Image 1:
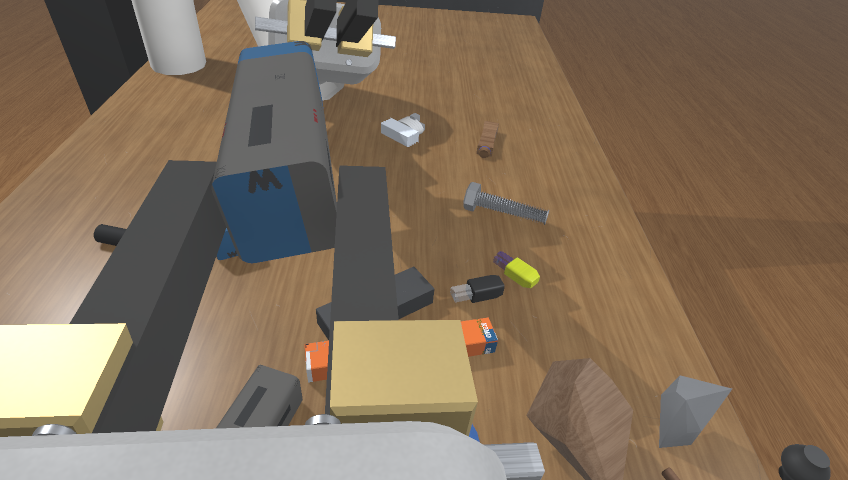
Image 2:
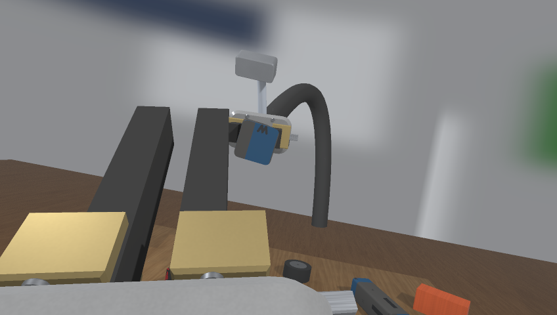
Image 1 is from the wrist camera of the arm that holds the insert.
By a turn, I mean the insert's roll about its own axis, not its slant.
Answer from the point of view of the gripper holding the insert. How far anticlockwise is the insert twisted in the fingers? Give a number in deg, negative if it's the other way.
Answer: 10
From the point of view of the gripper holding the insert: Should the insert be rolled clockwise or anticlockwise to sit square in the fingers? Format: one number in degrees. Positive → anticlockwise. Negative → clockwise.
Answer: -10
